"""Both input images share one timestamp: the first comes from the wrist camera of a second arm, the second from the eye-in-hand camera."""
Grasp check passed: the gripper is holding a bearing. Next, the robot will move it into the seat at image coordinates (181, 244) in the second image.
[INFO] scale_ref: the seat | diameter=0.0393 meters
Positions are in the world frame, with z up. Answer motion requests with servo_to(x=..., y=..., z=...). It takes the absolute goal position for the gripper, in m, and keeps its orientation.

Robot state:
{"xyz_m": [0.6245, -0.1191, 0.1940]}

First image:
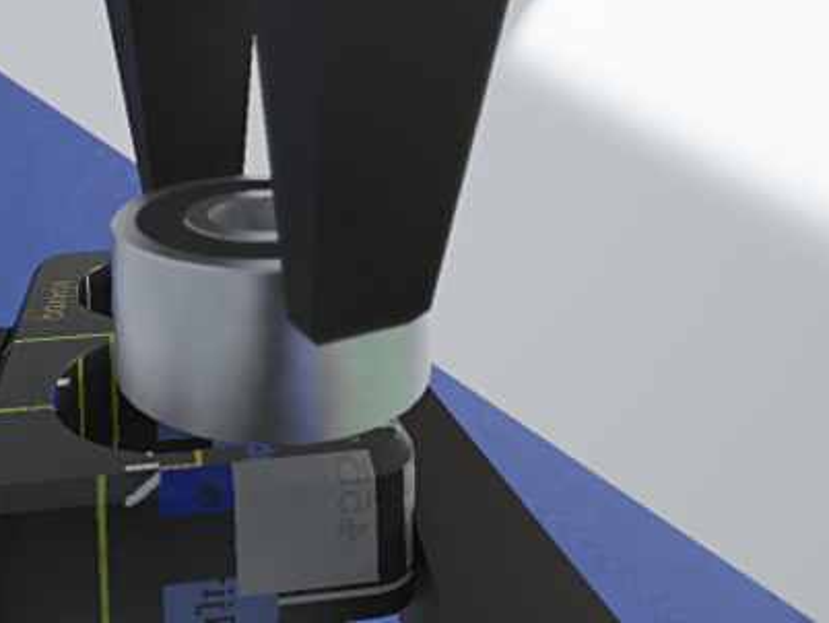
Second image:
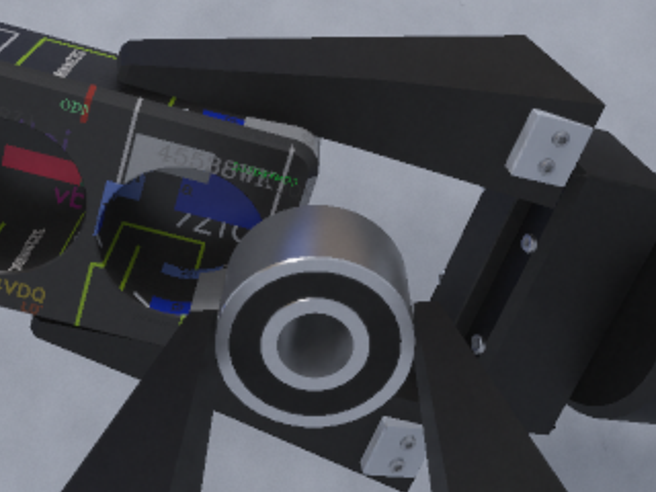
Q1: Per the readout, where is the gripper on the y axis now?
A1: -0.1191 m
